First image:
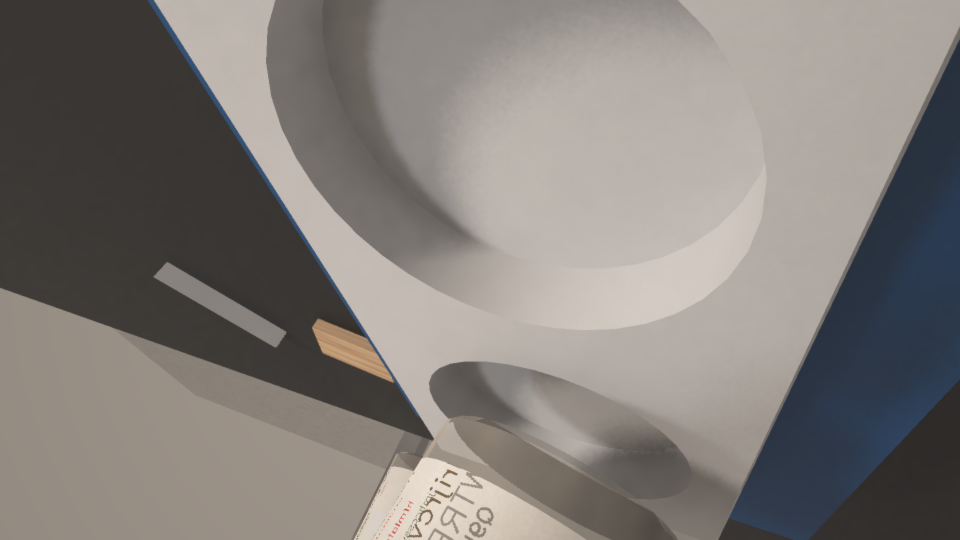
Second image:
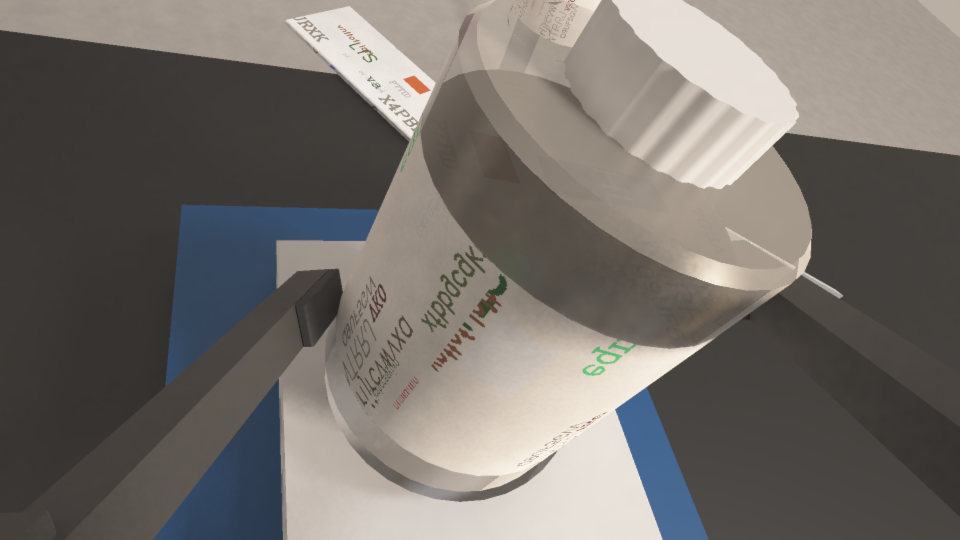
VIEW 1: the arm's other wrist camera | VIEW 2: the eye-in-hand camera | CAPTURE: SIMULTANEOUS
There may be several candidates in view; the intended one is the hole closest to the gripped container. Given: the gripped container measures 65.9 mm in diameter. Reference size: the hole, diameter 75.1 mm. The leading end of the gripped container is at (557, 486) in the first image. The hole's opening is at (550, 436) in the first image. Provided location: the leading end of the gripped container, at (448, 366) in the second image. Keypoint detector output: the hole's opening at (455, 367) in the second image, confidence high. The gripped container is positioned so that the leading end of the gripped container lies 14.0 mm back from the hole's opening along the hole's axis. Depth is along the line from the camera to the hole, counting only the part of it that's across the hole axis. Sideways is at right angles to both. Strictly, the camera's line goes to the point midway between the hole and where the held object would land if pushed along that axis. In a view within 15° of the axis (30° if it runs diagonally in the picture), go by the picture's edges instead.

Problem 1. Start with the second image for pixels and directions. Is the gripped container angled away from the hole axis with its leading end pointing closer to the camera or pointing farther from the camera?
Closer

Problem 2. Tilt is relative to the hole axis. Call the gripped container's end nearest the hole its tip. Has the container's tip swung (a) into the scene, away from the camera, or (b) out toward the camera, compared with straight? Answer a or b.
b

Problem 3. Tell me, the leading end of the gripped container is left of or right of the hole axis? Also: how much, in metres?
Left, 0.0020 m

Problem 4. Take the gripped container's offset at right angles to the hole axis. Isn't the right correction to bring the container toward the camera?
No

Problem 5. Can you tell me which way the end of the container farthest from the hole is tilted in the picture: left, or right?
Right

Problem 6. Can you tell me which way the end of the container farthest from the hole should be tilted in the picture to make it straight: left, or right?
Left
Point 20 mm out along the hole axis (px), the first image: (526, 507)
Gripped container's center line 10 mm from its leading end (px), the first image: (539, 523)
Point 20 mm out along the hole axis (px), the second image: (475, 335)
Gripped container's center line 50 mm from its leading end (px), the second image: (541, 250)
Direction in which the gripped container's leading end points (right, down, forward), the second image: [-0.42, 0.59, 0.69]
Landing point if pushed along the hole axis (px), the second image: (436, 387)
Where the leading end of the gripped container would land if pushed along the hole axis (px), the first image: (573, 435)

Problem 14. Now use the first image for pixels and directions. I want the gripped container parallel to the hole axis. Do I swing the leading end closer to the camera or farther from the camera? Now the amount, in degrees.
Farther, 3.5 deg
